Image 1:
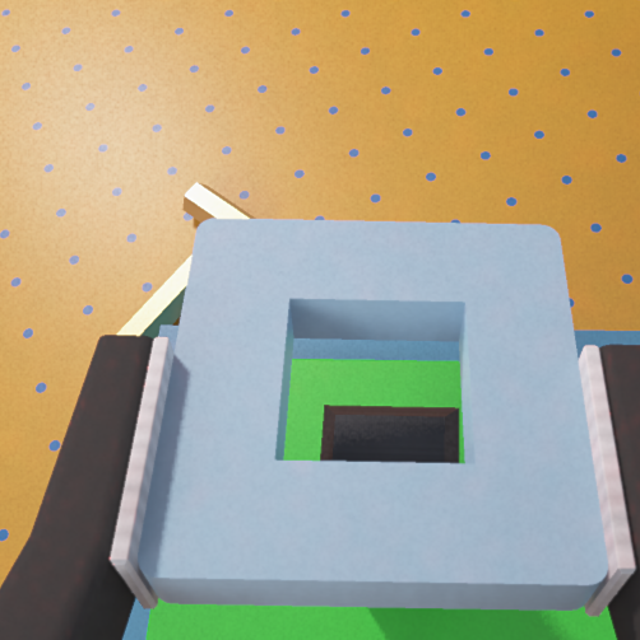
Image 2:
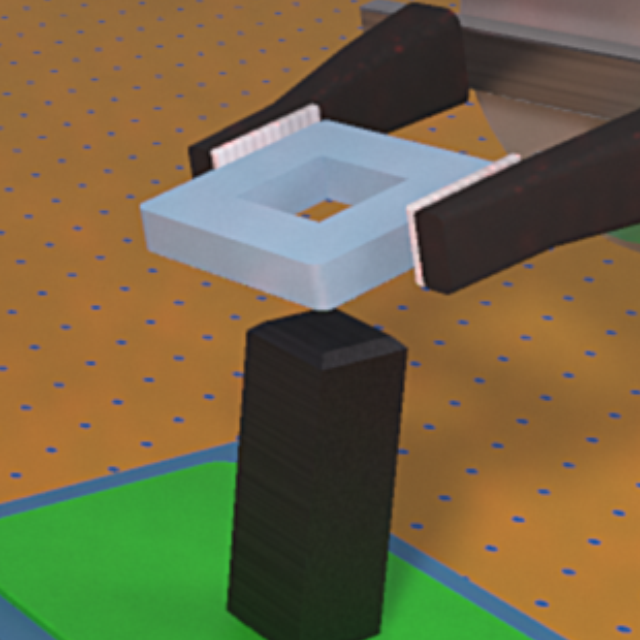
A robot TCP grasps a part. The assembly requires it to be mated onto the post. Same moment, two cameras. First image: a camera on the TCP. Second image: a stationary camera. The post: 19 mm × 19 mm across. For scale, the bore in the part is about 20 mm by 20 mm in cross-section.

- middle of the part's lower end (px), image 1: [375, 413]
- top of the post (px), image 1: [387, 469]
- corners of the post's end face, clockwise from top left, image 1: [335, 414], [444, 416], [443, 529], [327, 525]
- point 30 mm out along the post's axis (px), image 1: [366, 397]
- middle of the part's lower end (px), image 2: [326, 232]
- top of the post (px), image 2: [327, 328]
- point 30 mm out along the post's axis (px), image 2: [341, 165]
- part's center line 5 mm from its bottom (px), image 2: [322, 205]
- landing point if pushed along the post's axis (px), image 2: [318, 331]
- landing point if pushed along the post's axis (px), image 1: [386, 454]
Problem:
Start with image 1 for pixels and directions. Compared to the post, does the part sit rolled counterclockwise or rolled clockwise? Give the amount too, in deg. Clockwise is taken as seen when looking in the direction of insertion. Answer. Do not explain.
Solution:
2° counterclockwise
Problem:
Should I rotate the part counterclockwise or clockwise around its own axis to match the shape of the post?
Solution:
clockwise
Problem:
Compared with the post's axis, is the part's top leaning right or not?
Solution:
yes
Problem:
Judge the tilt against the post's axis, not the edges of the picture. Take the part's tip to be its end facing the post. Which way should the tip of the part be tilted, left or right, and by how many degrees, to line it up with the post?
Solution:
Right, 6 degrees
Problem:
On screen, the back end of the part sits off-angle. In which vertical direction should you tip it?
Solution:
Down
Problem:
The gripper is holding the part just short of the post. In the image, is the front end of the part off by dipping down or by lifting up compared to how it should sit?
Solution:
down
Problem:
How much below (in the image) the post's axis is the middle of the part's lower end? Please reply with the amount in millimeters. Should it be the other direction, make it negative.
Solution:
-2.1
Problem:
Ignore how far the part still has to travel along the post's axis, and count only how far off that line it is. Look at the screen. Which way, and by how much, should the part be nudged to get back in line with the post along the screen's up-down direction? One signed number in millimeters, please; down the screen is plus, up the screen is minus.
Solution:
+2.1 mm
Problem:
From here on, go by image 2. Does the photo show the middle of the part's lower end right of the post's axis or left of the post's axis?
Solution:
left
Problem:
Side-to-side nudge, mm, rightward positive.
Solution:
1.4 mm
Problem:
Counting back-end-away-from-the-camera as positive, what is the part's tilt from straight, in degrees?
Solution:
-4 degrees
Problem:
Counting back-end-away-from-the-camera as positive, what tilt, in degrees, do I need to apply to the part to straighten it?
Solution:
4 degrees
